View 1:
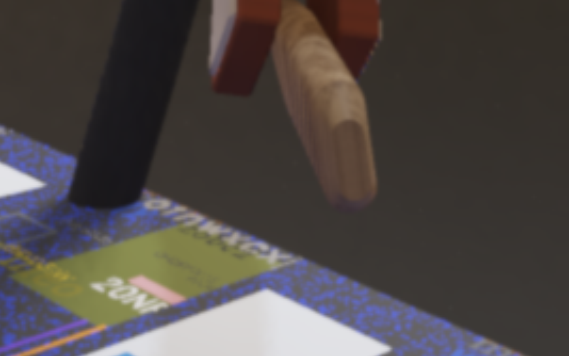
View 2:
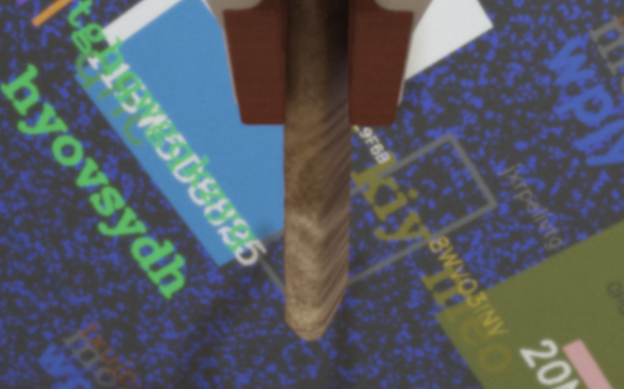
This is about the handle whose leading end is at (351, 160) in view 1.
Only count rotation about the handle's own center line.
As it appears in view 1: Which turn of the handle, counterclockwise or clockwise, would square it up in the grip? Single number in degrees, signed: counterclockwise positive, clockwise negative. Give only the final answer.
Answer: -19

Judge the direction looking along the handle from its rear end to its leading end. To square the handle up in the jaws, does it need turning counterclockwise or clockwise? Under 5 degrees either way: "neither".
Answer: Counterclockwise

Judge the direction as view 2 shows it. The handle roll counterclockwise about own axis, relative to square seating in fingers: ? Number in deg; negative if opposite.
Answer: -19

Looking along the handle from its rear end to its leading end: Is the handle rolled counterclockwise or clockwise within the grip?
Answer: Clockwise
